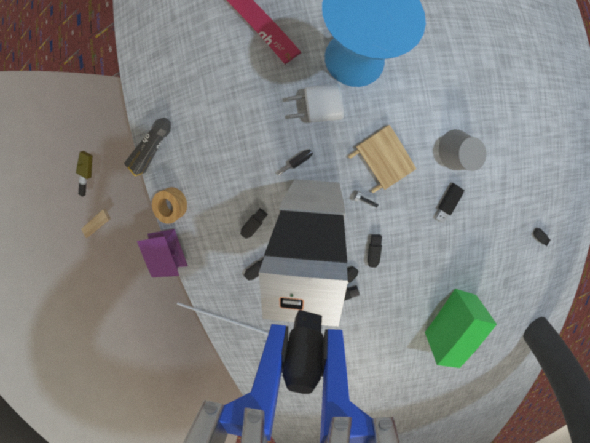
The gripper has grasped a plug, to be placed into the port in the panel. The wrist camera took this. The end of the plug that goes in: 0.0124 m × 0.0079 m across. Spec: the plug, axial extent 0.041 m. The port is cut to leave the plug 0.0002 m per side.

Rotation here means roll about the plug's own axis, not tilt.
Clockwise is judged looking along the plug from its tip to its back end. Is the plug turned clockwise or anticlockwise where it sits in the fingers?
anticlockwise
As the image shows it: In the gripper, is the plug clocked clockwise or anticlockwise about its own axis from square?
clockwise
